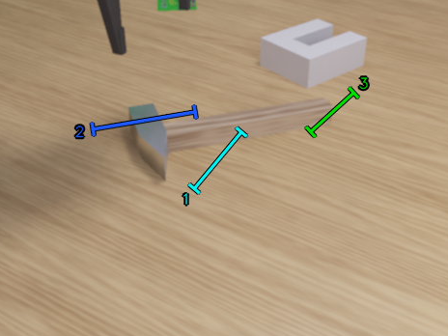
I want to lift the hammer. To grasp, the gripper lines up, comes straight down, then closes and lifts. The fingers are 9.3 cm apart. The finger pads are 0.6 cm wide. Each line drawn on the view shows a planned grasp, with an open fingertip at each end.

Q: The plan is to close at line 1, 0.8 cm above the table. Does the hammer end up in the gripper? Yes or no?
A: No
